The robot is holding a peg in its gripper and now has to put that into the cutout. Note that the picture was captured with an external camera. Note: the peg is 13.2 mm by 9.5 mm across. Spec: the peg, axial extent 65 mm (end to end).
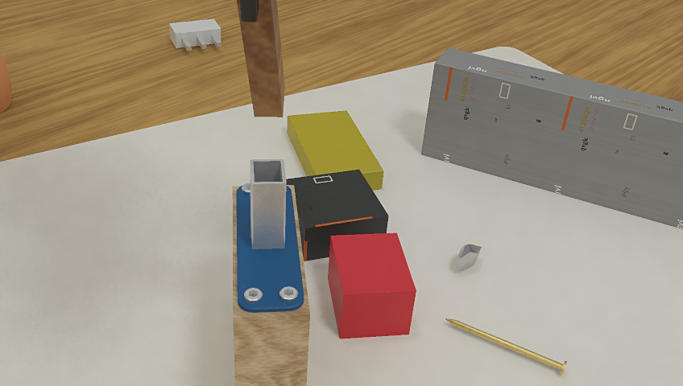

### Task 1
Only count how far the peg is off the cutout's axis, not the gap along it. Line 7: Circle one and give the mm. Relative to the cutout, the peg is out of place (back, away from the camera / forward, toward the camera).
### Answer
Forward, toward the camera, 4 mm

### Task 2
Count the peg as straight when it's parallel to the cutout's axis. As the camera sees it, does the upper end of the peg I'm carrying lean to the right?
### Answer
No

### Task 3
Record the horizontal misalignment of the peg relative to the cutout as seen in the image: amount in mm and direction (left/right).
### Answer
1 mm right

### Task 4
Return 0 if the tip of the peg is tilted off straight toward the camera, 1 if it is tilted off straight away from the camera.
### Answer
1

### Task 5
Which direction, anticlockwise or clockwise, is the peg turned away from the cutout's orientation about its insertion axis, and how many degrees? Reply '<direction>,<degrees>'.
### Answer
clockwise,7

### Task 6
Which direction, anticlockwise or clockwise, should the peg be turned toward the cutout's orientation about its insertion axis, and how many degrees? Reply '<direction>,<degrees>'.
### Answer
anticlockwise,7
